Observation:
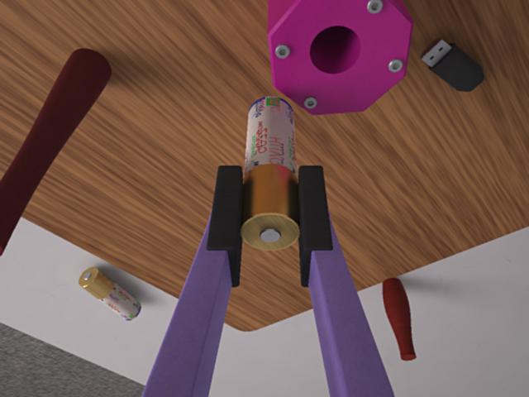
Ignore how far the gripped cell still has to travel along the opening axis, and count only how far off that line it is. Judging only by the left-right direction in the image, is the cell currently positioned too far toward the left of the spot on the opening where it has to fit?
Yes
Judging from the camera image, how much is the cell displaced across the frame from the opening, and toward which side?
31 mm toward the left
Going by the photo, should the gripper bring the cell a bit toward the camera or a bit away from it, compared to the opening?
A bit toward the camera, 24 mm.
